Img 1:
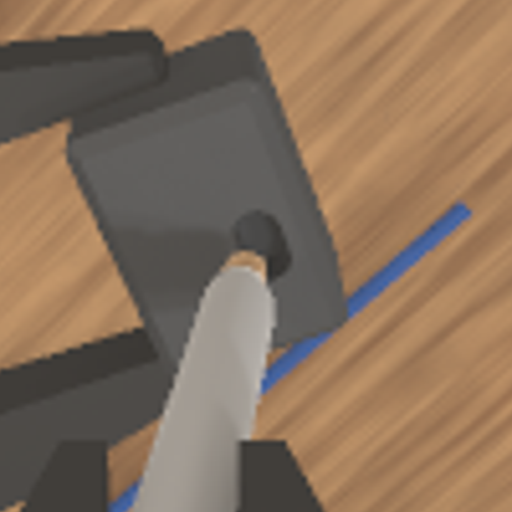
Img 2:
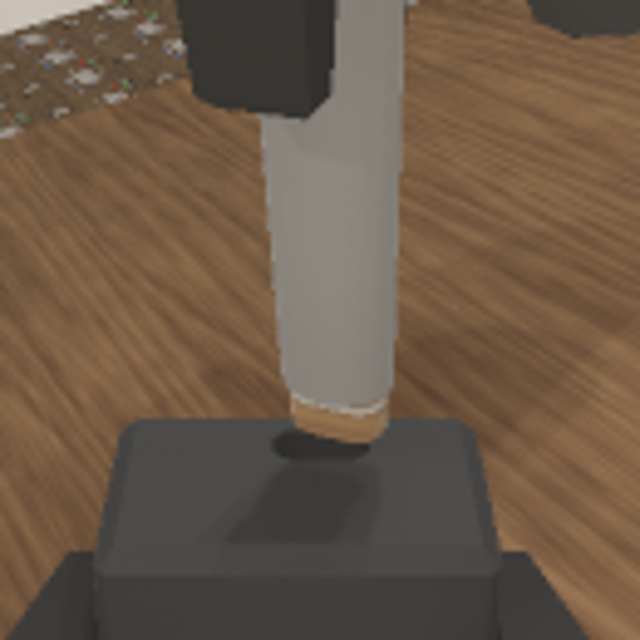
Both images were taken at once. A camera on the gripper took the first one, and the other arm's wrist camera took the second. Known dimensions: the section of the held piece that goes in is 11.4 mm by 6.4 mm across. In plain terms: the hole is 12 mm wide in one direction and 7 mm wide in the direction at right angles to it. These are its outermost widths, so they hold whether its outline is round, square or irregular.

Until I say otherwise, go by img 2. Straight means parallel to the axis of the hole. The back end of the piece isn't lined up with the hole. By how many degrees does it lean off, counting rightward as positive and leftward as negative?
-2°

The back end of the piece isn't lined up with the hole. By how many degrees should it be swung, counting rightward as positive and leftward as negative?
+2°
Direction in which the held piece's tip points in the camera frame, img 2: [0.04, 0.78, 0.63]
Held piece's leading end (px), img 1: (245, 283)
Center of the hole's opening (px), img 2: (321, 443)
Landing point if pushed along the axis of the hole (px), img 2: (338, 460)
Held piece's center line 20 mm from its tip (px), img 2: (334, 284)
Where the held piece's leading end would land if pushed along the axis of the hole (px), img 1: (244, 264)

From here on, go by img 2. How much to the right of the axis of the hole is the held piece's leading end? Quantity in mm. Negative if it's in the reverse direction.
+2.1

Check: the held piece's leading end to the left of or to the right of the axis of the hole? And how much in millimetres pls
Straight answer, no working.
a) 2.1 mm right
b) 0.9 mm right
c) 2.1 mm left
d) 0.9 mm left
a
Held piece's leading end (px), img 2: (338, 421)

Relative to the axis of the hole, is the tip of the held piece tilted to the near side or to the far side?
Far side

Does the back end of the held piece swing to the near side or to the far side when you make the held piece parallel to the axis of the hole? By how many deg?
10° to the far side
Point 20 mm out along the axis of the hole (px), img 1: (269, 316)
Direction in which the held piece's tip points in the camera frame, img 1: [0.19, -0.51, 0.84]
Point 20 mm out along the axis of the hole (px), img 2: (322, 297)

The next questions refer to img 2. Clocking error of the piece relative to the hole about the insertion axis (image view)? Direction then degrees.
CW 22 deg

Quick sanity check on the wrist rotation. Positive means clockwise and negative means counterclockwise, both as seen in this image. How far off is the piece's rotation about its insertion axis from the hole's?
22°

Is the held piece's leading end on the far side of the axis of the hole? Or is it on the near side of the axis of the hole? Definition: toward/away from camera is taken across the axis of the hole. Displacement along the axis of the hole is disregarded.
Near side

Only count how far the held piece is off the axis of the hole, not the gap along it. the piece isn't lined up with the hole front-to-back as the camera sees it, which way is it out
forward, toward the camera
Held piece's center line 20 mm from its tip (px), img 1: (225, 359)
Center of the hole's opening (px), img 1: (262, 246)

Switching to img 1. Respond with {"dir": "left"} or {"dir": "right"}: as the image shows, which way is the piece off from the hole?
{"dir": "left"}

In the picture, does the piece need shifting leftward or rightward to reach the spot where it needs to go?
It needs shifting rightward.
